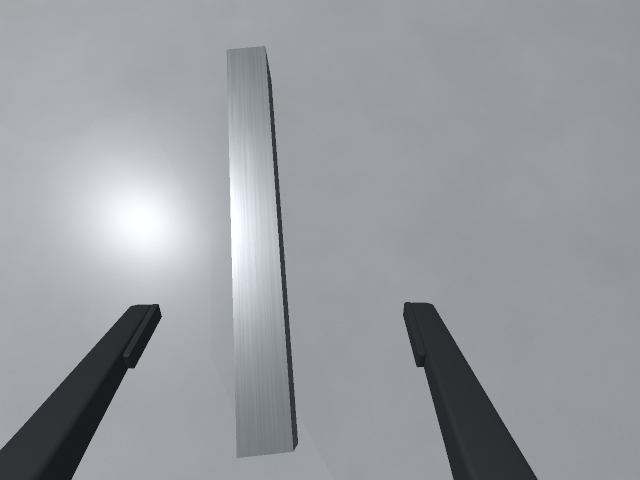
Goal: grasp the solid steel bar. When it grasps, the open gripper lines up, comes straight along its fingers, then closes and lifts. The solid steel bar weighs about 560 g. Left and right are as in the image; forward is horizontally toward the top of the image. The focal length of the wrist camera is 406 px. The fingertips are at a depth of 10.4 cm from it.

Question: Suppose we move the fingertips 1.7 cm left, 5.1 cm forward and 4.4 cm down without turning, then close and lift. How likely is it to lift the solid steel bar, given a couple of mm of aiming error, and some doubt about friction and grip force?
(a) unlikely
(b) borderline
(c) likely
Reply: b

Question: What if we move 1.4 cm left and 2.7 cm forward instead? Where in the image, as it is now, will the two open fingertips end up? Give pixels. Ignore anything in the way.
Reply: [126, 212] and [347, 210]

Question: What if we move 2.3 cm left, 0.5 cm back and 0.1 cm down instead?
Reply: [70, 328] and [313, 327]

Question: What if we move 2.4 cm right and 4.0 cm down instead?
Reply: [274, 331] and [453, 330]
